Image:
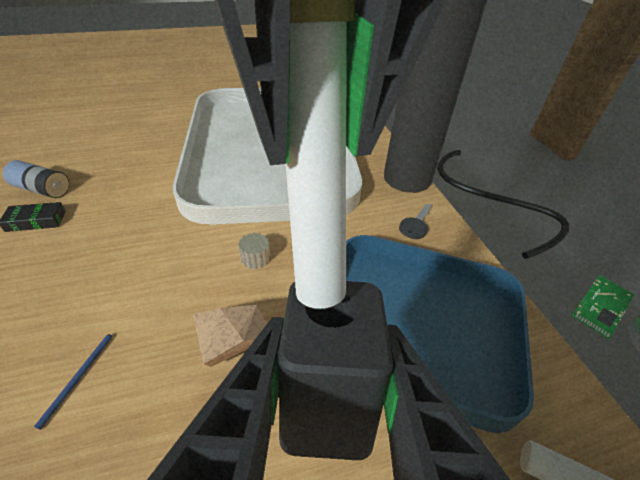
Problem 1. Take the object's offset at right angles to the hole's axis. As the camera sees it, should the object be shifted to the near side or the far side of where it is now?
the near side
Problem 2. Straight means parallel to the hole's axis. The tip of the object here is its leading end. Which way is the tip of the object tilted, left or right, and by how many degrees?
Right, 5 degrees
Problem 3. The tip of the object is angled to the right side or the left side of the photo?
It is angled to the right side.
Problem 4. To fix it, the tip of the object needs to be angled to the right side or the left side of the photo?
It needs to be angled to the left side.
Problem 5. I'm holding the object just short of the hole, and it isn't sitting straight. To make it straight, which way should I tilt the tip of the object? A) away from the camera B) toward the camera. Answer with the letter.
A
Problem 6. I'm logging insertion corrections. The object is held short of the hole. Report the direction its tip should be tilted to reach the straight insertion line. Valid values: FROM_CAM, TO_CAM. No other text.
FROM_CAM
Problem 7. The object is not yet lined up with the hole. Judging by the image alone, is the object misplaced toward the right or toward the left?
Toward the left
